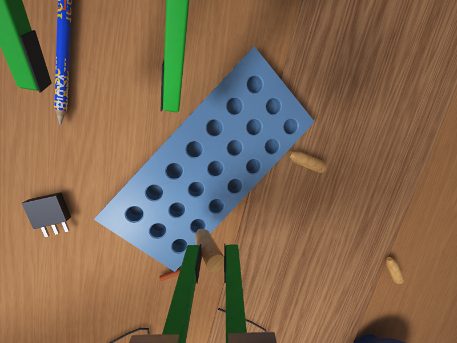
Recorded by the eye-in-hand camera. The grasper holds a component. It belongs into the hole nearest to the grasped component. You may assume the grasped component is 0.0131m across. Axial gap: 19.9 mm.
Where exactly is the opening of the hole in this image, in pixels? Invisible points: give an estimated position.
(198, 226)
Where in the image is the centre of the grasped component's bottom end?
(200, 231)
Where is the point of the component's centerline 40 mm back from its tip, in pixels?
(215, 261)
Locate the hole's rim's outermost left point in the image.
(190, 228)
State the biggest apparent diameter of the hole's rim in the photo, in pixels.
15 px
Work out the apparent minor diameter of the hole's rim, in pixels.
13 px
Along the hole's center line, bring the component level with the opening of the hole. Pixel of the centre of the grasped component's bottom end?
(198, 221)
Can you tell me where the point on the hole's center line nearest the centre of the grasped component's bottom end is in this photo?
(200, 237)
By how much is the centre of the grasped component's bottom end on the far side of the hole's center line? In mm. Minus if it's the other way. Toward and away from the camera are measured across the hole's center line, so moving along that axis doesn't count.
-5
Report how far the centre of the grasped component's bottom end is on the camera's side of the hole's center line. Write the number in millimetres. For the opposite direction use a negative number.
+5
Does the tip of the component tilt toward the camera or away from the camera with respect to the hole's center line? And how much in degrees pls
Toward, 4 degrees
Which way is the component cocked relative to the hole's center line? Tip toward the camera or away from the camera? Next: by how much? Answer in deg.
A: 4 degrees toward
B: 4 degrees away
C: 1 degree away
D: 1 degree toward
A
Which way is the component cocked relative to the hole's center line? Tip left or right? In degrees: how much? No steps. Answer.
Left, 8 degrees
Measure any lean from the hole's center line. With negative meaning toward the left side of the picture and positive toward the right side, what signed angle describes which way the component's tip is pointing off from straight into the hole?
-8°
